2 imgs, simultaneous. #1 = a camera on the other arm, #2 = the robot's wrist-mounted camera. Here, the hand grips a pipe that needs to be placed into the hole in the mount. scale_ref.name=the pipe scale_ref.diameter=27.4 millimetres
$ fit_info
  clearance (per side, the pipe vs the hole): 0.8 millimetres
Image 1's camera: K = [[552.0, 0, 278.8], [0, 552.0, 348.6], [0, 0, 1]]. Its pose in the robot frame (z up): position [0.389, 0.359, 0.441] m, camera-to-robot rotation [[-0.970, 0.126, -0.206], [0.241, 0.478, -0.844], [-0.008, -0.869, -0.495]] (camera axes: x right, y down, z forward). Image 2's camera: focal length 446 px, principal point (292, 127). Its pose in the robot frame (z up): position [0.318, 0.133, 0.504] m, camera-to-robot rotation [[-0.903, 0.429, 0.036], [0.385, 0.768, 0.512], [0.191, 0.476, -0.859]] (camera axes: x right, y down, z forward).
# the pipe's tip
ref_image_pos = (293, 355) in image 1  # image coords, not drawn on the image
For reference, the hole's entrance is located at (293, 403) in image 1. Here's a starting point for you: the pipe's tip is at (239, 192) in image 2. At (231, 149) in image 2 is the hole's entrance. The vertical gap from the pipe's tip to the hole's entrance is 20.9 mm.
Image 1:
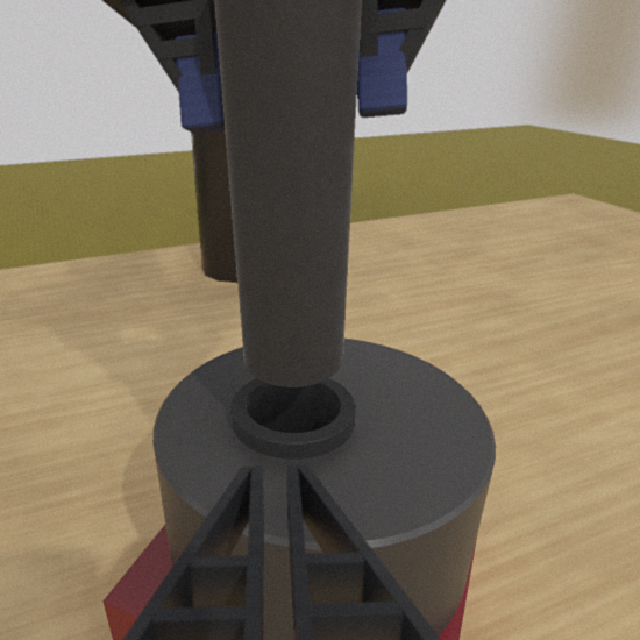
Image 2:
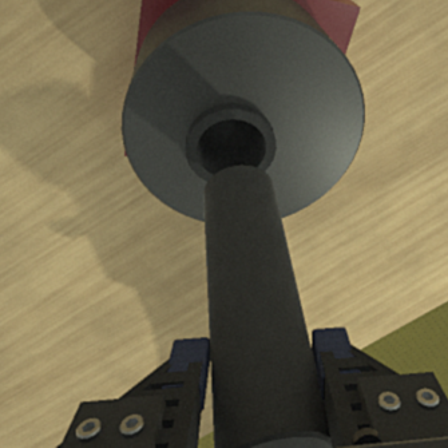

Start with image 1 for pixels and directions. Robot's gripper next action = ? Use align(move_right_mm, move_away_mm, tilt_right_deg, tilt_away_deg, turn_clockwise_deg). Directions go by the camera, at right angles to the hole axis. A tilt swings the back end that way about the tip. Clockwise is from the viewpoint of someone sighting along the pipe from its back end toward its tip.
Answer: align(0.0, 6.8, 1, 6, 0)
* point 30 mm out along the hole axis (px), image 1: (293, 314)
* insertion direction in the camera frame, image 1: [0.01, 0.87, 0.49]
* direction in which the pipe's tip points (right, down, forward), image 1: [0.03, 0.81, 0.59]
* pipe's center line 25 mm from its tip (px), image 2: (246, 243)
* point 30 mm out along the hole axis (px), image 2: (238, 193)
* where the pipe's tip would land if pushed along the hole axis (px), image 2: (235, 163)
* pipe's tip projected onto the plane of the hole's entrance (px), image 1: (293, 416)
